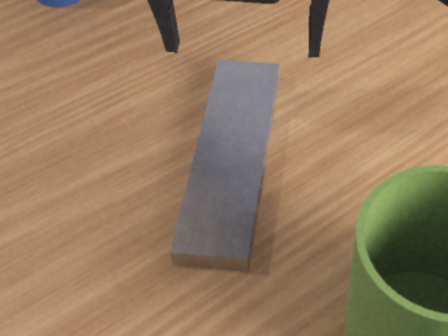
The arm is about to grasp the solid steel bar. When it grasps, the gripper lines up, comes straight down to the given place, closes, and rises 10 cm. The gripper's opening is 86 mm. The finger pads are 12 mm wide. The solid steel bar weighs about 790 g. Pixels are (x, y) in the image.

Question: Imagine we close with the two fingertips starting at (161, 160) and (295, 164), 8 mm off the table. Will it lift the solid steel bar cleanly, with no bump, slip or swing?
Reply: Yes.
